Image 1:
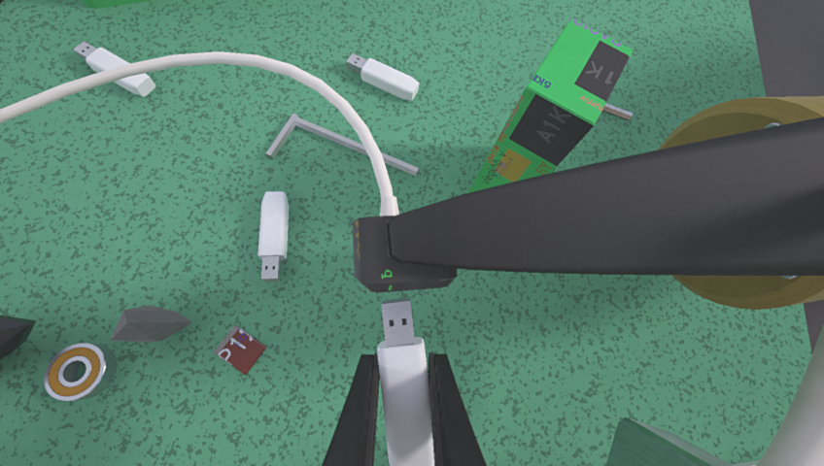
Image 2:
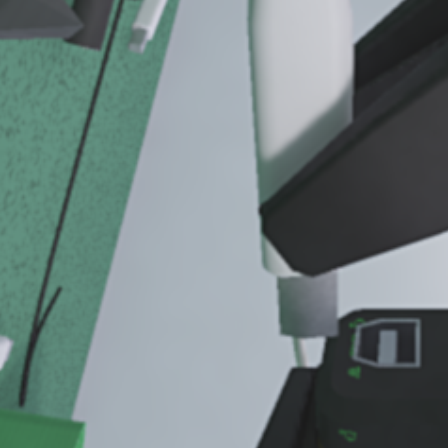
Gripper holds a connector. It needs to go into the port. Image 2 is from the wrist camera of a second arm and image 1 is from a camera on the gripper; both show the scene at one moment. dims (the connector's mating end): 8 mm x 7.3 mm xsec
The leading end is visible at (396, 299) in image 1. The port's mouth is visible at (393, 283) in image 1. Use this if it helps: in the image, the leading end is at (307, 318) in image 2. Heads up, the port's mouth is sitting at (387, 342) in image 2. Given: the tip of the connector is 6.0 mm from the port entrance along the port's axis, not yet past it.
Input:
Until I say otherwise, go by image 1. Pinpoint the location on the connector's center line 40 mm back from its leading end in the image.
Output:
(411, 444)
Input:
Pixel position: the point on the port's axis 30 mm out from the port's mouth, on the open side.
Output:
(398, 401)
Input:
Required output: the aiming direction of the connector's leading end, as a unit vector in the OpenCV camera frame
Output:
[-0.11, -0.99, 0.06]
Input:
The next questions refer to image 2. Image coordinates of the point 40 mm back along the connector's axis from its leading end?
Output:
(299, 28)
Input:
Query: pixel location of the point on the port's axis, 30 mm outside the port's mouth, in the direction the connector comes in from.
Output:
(382, 145)
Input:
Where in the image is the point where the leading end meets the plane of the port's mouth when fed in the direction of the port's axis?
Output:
(310, 354)
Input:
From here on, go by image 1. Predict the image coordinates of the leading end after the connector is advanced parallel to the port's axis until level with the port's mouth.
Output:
(394, 278)
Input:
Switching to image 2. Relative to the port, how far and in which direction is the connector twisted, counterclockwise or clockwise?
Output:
It's twisted 11.8° counterclockwise.
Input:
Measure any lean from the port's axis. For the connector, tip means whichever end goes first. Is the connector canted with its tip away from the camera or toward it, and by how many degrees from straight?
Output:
Tip away from the camera, 3.2°
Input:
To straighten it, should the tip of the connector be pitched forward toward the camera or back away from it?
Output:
The tip should be pitched forward toward the camera.
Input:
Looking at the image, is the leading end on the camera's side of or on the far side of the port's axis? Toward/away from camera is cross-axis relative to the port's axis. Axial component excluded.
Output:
Camera's side
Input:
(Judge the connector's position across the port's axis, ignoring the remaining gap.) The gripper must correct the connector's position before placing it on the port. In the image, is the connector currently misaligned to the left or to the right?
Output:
To the left
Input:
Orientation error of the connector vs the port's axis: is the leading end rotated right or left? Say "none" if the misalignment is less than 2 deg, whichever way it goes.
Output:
Left
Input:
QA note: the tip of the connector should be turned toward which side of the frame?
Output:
Right
